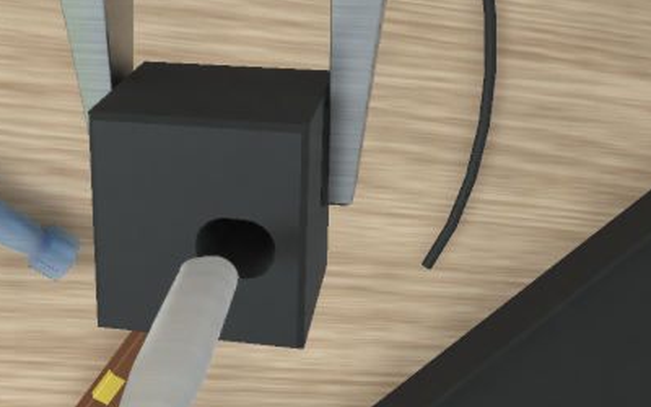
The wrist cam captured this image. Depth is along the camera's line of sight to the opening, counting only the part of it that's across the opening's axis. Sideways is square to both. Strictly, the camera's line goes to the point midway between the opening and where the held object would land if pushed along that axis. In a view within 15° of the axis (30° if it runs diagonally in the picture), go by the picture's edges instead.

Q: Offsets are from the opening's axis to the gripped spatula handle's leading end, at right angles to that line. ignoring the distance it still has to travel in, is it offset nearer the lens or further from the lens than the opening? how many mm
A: nearer the lens, 1.7 mm
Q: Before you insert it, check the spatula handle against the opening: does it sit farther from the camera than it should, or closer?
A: Closer
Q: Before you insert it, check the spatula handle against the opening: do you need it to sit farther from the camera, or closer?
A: Farther
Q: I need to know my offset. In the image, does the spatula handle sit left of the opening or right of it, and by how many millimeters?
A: Left of it, 2.1 mm
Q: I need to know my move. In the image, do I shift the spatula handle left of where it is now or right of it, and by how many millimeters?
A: Right of it, 2.1 mm
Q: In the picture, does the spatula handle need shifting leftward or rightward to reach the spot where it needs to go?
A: It needs shifting rightward.
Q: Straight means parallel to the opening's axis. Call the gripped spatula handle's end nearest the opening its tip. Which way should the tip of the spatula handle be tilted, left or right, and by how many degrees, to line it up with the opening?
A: Right, 2 degrees
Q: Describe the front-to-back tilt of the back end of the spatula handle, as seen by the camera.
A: Leaning toward the camera
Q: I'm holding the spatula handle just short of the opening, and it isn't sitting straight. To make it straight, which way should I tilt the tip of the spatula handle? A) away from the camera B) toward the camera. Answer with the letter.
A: B
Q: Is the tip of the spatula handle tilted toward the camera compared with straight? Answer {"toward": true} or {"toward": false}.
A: {"toward": false}
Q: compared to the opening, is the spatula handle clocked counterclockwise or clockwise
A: counterclockwise
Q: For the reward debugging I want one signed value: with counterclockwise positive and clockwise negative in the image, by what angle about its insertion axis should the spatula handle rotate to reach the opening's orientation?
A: -4°
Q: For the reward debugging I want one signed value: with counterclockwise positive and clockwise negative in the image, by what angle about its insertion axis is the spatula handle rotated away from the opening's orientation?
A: 4°
